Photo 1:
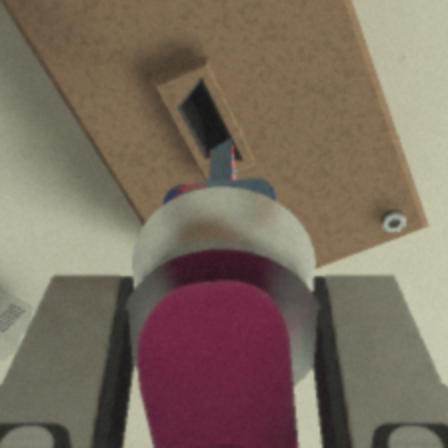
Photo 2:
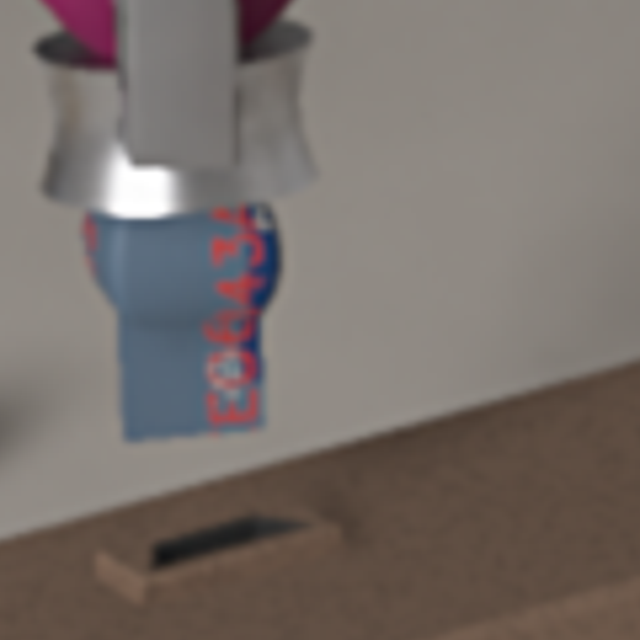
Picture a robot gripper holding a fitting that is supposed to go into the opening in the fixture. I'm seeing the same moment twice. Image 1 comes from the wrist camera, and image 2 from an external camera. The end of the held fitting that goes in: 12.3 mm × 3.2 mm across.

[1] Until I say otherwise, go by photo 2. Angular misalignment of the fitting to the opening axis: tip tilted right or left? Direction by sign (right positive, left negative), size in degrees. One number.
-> -2
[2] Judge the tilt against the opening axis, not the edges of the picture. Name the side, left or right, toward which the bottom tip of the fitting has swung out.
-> left
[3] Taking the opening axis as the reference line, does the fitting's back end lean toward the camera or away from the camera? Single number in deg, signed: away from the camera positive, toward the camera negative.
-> 5
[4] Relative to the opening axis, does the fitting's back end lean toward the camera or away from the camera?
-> away
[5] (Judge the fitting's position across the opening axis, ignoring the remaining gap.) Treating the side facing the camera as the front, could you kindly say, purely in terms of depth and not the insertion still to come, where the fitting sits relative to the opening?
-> In front of it
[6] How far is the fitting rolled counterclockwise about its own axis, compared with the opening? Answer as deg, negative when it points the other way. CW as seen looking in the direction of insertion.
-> -17
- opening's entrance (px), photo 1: (207, 127)
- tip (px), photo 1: (224, 175)
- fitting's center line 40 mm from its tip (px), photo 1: (222, 374)
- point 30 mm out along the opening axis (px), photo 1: (224, 251)
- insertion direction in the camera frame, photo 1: [-0.09, -0.63, 0.77]
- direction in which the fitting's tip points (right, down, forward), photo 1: [0.00, -0.60, 0.80]
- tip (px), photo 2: (190, 431)
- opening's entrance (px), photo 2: (218, 538)
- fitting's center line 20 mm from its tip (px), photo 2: (180, 202)
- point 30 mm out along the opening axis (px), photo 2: (189, 209)
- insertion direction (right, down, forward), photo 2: [0.09, 0.92, 0.39]
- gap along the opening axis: 11 mm
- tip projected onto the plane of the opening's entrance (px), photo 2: (200, 548)
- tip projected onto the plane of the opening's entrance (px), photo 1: (218, 136)
